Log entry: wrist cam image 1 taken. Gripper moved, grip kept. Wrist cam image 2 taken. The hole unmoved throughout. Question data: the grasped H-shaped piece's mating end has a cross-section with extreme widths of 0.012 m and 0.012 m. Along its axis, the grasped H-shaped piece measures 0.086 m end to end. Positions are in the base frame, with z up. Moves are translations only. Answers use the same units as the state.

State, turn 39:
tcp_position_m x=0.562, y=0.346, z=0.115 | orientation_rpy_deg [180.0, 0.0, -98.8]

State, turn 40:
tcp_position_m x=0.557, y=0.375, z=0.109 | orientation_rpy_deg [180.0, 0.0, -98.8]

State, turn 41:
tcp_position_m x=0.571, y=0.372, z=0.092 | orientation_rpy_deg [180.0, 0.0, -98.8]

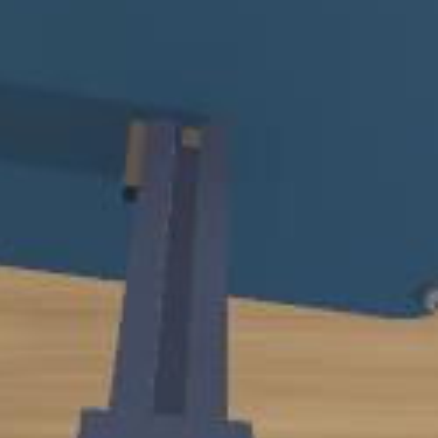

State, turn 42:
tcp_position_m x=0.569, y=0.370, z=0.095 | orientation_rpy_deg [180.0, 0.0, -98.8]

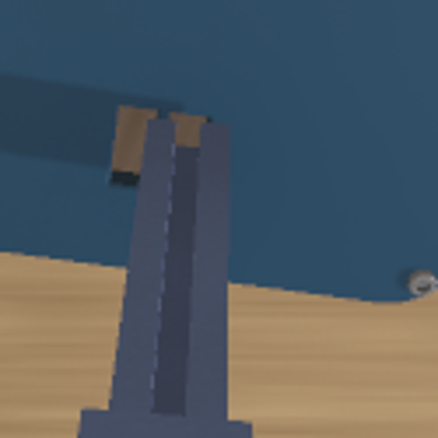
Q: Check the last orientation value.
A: [180.0, 0.0, -98.8]
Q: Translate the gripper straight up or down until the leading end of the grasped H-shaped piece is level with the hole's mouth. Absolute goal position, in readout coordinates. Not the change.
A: x=0.569, y=0.370, z=0.091
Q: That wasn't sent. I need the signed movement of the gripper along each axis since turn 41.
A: x=-0.002, y=-0.002, z=0.003
